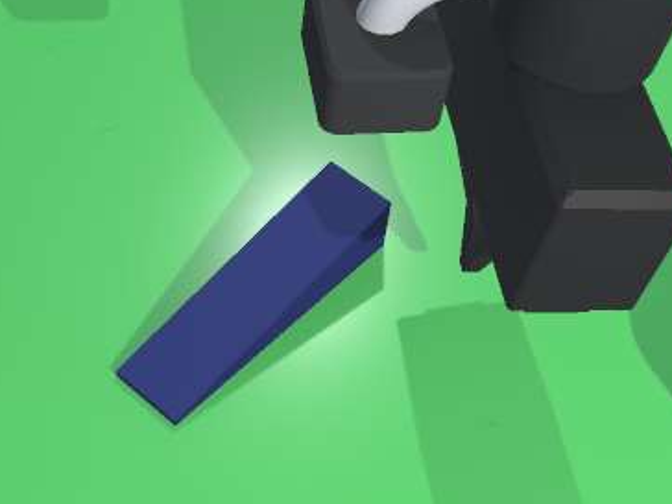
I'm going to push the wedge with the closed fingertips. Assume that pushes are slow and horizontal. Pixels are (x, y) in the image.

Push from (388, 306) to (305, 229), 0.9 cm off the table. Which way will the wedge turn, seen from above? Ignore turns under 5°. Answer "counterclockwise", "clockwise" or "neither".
counterclockwise
